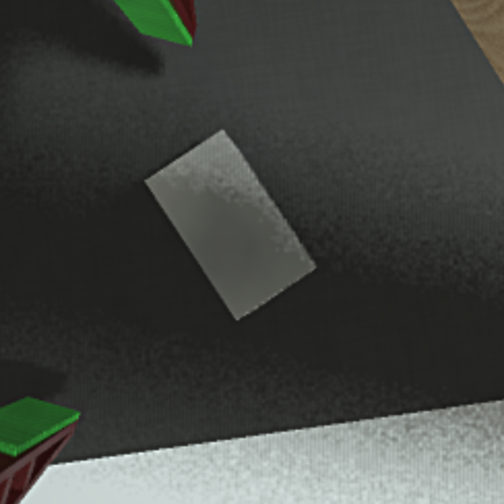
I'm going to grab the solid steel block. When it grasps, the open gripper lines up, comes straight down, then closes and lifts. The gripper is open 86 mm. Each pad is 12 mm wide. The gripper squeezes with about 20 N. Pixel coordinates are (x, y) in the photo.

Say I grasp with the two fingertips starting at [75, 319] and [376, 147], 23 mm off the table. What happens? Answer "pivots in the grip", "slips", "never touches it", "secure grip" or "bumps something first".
secure grip
